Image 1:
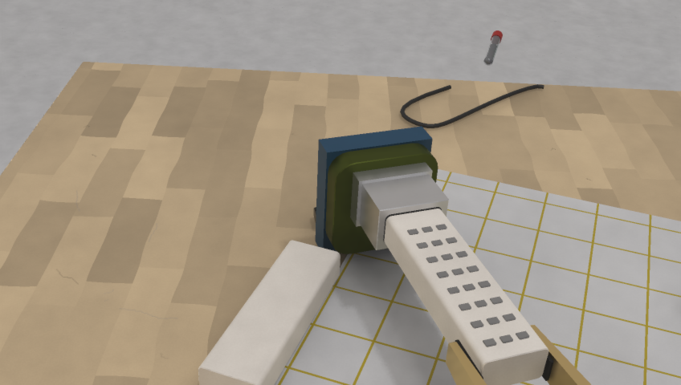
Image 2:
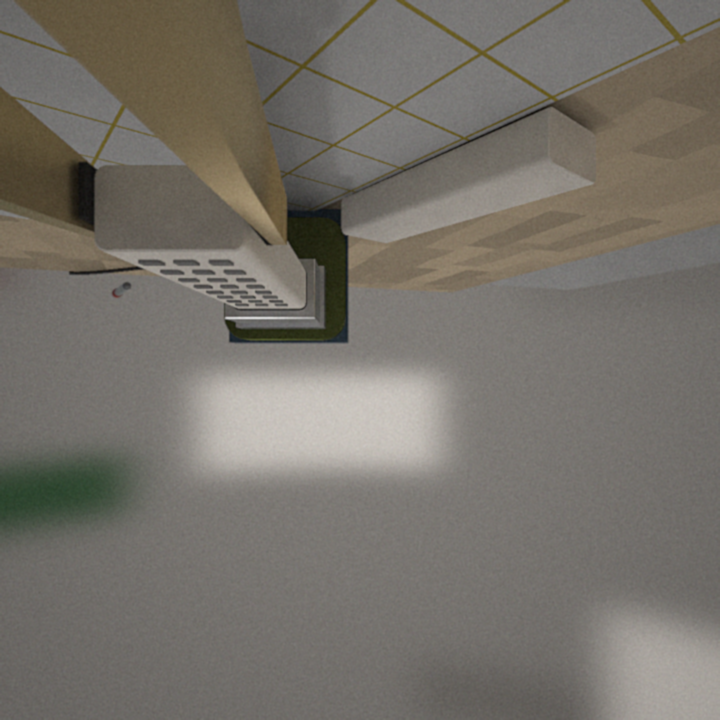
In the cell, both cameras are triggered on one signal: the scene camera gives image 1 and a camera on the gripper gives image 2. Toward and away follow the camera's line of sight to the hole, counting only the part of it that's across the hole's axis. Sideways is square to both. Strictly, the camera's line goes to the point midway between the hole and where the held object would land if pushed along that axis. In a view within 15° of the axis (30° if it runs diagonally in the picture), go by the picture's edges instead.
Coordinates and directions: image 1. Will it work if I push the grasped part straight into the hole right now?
Yes. It's lined up and straight, so guide it straight in.

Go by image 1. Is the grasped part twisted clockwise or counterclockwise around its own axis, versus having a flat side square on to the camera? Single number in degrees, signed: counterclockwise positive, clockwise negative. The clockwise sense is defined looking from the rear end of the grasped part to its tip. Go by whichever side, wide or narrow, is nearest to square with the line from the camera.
-33

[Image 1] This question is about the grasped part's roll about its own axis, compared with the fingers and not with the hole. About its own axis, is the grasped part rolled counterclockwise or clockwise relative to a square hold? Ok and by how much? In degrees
0 degrees
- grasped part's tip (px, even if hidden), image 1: x=412, y=225
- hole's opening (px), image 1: x=412, y=225
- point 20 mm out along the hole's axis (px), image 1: x=427, y=246
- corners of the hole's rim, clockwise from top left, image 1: x=385, y=215, x=442, y=206, x=438, y=234, x=382, y=244
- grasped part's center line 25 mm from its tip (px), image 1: x=431, y=253
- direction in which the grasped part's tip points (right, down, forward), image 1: [-0.32, -0.53, 0.78]
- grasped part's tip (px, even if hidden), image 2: x=269, y=287
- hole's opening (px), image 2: x=269, y=288
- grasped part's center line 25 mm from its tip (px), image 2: x=257, y=278
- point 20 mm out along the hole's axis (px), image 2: x=260, y=281
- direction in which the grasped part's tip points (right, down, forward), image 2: [0.00, 0.00, 1.00]
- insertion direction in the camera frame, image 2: [0.00, 0.00, 1.00]
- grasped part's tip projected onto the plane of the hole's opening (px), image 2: x=269, y=287
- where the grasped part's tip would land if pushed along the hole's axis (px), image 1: x=412, y=225
